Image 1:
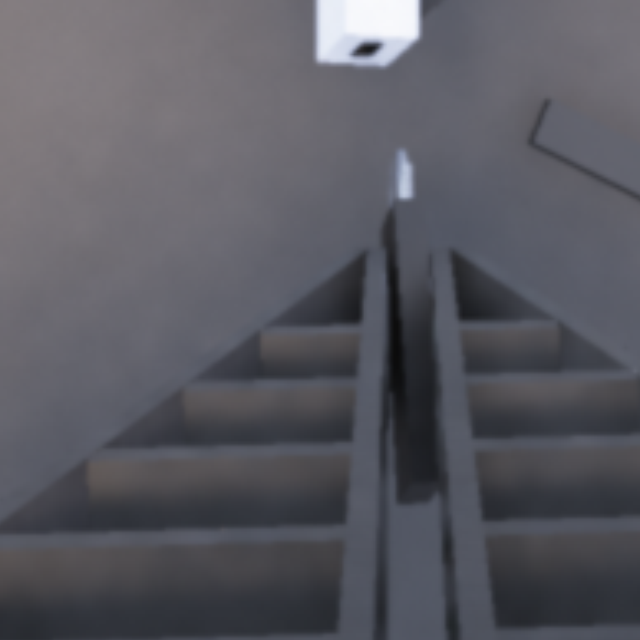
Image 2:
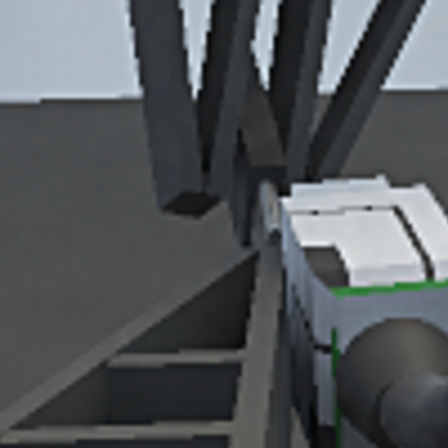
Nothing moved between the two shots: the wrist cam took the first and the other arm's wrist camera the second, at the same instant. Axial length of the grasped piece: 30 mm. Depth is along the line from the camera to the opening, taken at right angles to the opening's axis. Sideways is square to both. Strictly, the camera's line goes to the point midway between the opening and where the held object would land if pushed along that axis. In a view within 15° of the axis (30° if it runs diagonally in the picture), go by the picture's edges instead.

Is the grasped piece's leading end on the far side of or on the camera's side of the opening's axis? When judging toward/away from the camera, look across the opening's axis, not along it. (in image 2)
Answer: Far side

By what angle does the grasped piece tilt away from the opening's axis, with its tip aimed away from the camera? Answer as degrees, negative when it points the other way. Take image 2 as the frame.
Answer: +11

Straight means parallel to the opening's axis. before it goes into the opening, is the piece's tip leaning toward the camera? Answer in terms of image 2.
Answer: no

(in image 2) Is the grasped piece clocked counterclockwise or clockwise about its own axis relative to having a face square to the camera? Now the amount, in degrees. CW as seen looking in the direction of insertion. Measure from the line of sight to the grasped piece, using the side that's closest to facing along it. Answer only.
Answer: 18° counterclockwise

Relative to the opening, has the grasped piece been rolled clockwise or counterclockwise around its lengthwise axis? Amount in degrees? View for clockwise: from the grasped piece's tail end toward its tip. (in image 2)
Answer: 7° counterclockwise

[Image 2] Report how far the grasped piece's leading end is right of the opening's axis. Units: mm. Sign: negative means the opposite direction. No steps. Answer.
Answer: -4

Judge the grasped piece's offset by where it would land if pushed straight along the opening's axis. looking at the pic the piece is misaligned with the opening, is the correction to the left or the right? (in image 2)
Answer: to the right

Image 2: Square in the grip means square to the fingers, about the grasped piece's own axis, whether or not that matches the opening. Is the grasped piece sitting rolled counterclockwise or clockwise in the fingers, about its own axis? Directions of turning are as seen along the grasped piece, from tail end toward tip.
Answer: Clockwise
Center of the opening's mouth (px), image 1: (366, 49)
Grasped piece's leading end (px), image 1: (398, 157)
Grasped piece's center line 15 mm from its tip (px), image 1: (408, 318)
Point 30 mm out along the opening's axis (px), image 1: (364, 391)
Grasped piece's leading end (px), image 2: (273, 250)
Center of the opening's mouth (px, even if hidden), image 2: (340, 253)
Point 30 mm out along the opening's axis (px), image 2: (286, 139)
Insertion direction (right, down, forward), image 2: [0.15, 0.18, -0.97]
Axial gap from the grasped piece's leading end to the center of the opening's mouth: 9 mm
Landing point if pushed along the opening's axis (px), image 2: (288, 291)
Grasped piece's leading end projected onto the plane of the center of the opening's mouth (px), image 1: (398, 58)

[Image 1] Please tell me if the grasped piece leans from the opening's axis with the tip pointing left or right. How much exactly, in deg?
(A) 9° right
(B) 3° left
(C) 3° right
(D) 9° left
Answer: B

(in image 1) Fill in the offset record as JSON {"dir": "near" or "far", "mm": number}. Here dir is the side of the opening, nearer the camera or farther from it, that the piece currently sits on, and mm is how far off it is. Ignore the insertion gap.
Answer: {"dir": "far", "mm": 3}

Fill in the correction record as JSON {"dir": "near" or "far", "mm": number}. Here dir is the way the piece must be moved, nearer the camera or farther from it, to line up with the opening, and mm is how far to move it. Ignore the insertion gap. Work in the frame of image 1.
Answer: {"dir": "near", "mm": 3}
